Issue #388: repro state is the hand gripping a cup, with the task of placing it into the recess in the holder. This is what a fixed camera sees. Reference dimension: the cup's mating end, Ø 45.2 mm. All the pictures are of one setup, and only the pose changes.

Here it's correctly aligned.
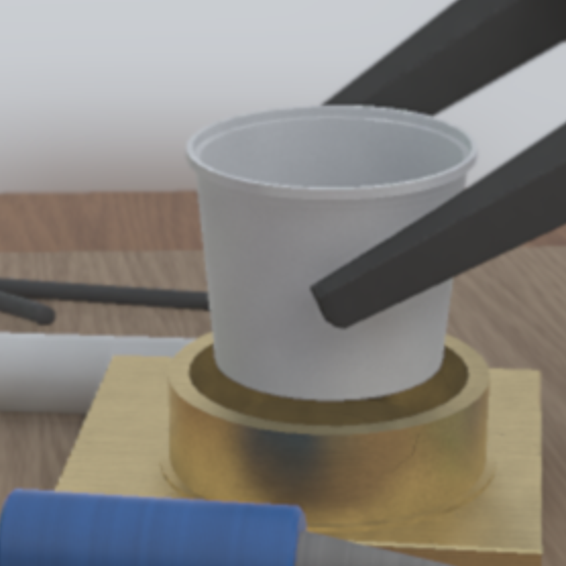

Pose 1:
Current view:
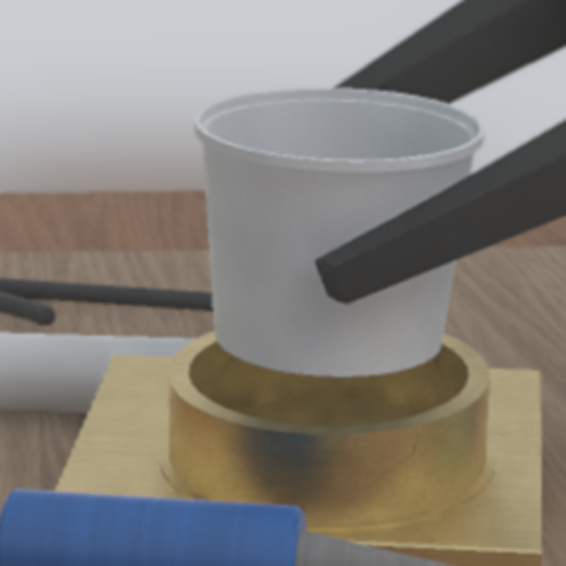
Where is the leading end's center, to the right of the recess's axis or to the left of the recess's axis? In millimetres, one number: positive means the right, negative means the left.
0

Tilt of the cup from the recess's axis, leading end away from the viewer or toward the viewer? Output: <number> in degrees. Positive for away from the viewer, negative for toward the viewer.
-2

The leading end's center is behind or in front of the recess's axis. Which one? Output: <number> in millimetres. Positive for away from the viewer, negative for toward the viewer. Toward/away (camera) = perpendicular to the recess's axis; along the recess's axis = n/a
1
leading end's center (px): (327,336)
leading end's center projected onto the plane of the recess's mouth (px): (327,368)
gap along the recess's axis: 7 mm
